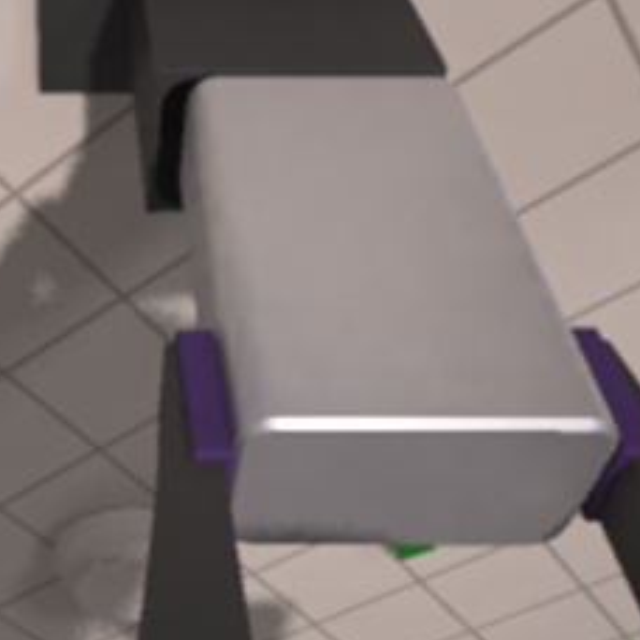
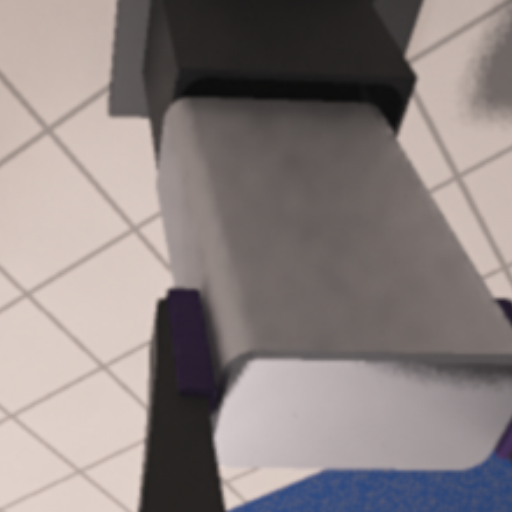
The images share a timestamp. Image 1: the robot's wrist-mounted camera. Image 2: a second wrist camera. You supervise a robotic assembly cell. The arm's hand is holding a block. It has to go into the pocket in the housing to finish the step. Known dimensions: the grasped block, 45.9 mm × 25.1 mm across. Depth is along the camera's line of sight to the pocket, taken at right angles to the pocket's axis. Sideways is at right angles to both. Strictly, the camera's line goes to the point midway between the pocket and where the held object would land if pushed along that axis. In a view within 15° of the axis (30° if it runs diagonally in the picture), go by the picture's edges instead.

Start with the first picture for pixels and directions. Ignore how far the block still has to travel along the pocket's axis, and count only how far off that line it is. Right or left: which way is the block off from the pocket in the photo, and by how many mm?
Right, 4.4 mm
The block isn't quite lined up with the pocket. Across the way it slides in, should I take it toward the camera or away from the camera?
away
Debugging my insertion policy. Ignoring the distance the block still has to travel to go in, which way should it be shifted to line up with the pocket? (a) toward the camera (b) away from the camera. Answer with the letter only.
b
